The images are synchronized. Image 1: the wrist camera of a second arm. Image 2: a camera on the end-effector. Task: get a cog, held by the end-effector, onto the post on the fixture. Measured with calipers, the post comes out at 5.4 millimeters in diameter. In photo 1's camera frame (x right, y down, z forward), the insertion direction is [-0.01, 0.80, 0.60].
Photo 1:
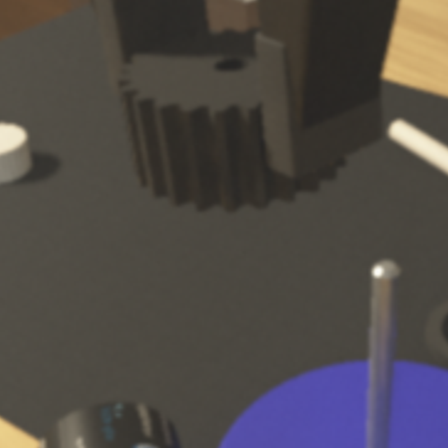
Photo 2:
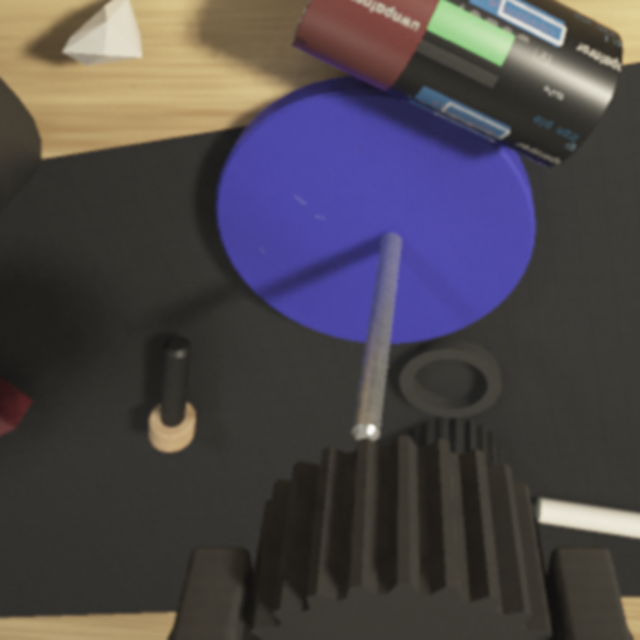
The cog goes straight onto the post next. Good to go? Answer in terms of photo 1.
No. Tilt the cog's rear end 3.1° to the right and 3.2° nearer to the camera, pivoting on its leading end. Shift the cog 26.8 mm to the right and 12.4 mm further from the camera. Then push it straight on.
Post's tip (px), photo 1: (386,265)
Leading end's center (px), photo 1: (242,159)
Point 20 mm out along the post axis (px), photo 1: (391,181)
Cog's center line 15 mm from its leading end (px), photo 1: (232,76)
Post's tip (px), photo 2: (364,437)
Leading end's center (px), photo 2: (399,521)
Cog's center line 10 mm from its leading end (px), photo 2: (399,601)
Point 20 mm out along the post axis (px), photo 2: (350,542)
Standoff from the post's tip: 32.0 mm
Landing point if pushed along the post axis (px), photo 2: (414,338)
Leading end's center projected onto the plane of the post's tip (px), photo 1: (251,304)

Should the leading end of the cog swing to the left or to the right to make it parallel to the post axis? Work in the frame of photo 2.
Right

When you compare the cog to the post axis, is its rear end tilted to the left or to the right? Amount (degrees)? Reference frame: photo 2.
Right, 4.4°
